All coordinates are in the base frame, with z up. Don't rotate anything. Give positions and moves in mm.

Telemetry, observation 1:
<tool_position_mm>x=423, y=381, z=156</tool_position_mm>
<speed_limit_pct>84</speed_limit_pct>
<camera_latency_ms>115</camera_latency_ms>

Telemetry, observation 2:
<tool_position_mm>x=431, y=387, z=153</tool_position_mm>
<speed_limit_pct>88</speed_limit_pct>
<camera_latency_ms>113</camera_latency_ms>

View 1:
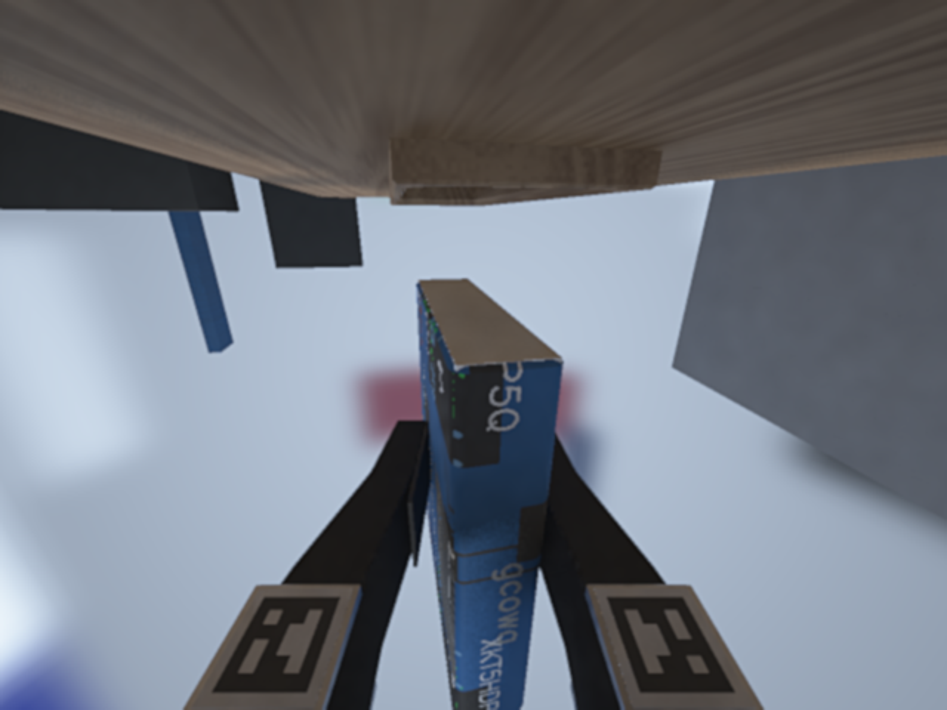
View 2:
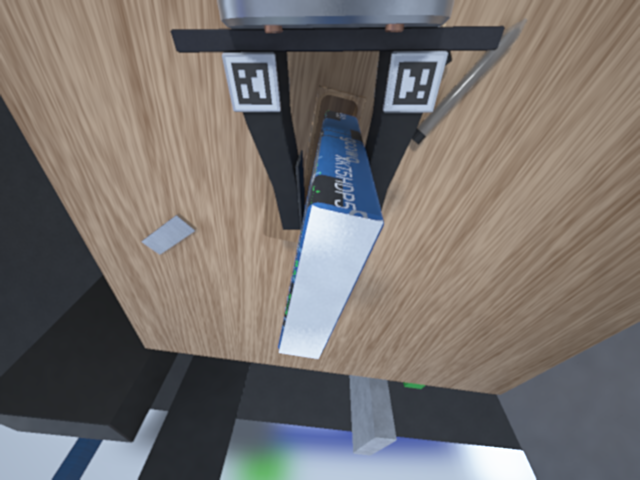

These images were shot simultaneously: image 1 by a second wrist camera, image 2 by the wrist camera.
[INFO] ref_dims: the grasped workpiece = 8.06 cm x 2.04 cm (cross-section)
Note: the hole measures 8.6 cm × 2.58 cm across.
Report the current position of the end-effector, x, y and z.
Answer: x=431, y=387, z=153
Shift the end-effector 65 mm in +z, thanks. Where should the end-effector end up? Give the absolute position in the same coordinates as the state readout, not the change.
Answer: x=431, y=387, z=218
